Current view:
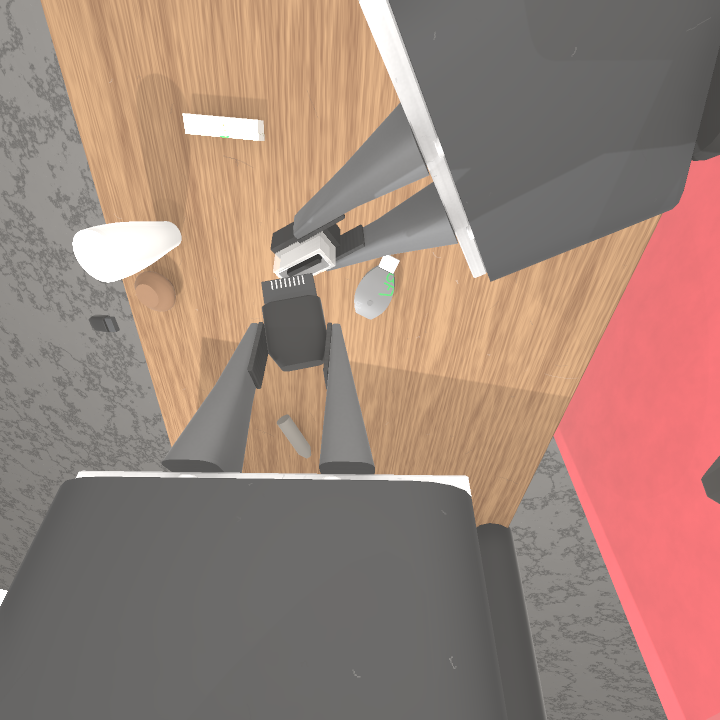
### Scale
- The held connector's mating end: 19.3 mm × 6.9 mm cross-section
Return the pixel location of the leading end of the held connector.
(288, 281)
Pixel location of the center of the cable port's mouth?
(303, 269)
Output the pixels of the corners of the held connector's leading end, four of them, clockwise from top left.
(260, 281), (312, 272), (314, 280), (265, 289)
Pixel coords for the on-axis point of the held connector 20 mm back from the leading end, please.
(296, 330)
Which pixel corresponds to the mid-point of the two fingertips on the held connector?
(297, 332)
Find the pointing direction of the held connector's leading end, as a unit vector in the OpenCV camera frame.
[-0.20, -0.95, 0.23]
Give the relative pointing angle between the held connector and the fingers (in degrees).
25
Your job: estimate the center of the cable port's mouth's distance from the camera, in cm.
14.3 cm
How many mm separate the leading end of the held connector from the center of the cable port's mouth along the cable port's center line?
6.1 mm
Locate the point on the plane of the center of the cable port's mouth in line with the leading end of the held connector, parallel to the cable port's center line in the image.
(289, 269)
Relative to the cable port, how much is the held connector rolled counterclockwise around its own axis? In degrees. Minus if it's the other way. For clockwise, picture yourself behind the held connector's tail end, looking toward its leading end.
-28
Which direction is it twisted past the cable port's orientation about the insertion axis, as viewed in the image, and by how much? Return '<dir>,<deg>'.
clockwise,28
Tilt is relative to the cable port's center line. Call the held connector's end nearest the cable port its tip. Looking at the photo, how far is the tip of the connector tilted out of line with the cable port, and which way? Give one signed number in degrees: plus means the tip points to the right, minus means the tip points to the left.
-13°
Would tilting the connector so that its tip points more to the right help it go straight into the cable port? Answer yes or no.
yes
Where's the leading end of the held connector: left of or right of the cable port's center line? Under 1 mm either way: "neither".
left
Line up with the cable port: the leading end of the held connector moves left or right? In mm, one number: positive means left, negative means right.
-5.5
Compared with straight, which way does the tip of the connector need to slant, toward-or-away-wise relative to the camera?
Away from the camera
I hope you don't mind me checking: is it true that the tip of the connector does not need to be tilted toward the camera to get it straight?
Yes
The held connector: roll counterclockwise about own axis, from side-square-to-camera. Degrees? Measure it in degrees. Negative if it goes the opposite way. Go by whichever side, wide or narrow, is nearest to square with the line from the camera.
6
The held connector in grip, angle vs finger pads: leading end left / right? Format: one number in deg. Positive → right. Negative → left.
-12
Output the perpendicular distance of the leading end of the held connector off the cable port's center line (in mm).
5.6
